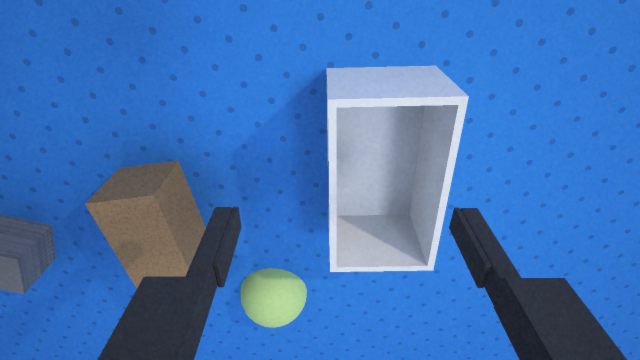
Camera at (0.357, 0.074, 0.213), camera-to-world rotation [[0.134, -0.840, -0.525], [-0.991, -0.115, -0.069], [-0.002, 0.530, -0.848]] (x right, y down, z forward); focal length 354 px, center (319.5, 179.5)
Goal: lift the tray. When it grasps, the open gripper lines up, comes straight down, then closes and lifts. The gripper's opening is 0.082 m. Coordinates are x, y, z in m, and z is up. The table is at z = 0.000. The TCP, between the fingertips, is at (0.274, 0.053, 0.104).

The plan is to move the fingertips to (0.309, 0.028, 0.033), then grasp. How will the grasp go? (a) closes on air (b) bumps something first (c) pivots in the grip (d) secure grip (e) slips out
d
